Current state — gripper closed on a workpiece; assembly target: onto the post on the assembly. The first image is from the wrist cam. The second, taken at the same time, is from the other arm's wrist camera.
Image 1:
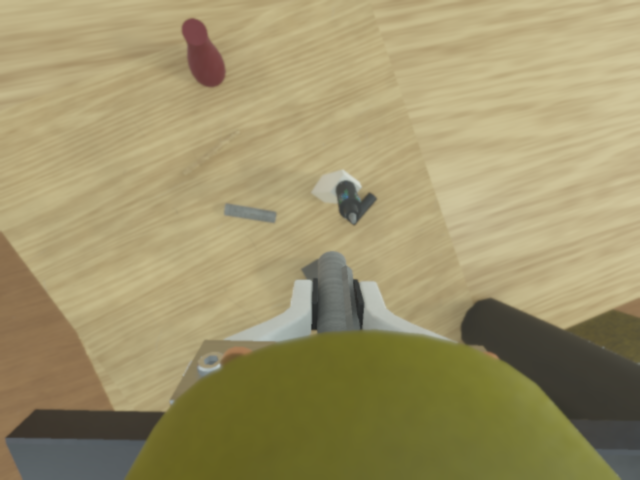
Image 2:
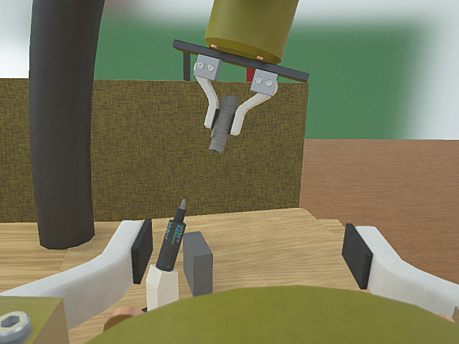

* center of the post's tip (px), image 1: (353, 221)
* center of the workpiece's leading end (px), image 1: (331, 261)
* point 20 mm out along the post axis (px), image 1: (357, 238)
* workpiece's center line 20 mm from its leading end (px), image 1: (333, 298)
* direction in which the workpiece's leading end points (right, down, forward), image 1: [0.00, -0.56, 0.83]
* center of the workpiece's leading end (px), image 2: (215, 151)
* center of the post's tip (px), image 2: (184, 199)
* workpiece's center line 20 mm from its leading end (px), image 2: (223, 127)
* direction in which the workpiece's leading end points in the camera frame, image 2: [-0.30, 0.95, -0.11]
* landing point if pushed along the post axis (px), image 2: (199, 204)
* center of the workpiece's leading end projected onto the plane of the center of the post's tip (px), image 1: (329, 219)

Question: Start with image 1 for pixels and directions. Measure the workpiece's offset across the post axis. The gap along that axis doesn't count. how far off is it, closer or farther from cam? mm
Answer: closer, 3.8 mm

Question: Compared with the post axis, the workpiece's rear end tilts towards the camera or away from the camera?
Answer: away

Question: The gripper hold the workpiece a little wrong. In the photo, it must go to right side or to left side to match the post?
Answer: Right side

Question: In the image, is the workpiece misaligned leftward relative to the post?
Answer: Yes

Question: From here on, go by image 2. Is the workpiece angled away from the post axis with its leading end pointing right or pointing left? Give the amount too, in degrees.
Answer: 1° left
